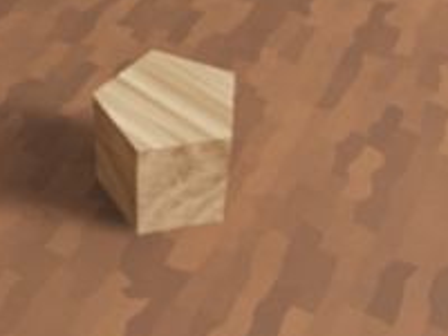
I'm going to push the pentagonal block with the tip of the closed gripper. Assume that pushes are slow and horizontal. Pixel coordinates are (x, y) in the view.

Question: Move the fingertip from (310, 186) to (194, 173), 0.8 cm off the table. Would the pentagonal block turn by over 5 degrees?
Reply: No

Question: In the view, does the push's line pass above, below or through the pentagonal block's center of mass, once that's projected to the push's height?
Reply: Through it

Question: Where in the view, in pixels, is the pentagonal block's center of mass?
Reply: (168, 143)

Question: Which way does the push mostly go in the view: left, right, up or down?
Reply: left
